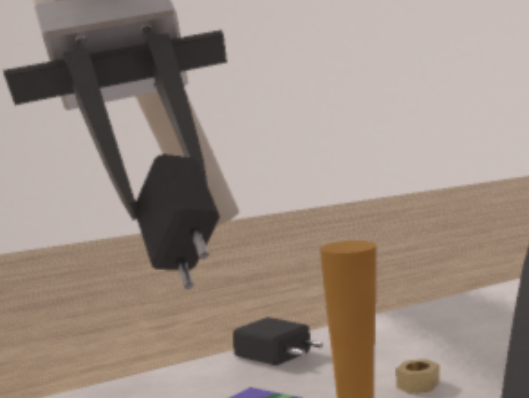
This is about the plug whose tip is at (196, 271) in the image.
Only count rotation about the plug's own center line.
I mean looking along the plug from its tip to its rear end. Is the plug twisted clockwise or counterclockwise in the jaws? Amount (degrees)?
Clockwise, 28°
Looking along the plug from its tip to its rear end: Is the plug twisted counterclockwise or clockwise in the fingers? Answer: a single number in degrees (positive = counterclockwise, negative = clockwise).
-28
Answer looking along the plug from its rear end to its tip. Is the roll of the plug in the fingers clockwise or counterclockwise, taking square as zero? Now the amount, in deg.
Counterclockwise, 28°
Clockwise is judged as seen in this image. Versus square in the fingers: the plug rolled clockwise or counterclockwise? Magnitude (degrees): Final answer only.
Clockwise, 28°
